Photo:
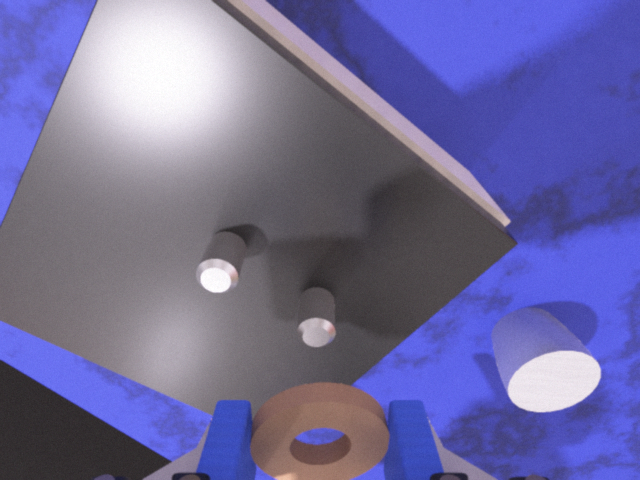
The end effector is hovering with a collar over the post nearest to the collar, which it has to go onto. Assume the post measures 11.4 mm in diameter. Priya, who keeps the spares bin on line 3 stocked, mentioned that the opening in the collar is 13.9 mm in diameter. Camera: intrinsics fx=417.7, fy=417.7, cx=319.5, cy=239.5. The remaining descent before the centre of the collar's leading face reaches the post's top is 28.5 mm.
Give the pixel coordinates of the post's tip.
[316, 337]
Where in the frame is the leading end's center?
[319, 426]
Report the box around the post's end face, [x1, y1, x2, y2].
[302, 326, 329, 346]
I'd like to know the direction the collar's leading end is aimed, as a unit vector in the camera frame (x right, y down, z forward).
[-0.07, -0.52, 0.85]
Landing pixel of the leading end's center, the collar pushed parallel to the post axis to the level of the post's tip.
[319, 339]
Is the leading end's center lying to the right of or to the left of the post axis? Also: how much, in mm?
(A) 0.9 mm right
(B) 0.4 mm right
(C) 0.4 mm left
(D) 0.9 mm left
A
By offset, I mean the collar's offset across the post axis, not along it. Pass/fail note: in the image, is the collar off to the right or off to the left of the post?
Off to the right
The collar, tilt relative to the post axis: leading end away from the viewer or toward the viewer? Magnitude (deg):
toward, 1 degree
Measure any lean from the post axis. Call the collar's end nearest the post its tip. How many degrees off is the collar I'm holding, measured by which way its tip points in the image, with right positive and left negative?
-4°
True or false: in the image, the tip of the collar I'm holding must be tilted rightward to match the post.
True
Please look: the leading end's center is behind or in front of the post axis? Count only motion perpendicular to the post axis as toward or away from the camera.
behind
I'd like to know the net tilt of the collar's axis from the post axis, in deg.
4 degrees
